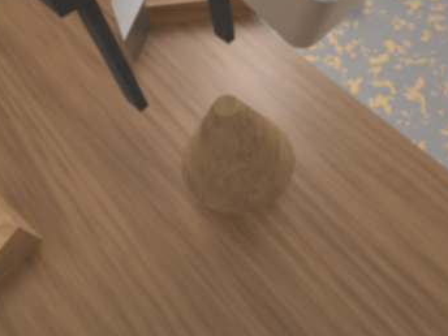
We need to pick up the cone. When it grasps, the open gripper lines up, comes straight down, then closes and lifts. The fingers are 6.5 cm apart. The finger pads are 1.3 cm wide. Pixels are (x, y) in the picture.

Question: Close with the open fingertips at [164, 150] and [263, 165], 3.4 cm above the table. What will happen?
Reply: It slips out as the fingers close.
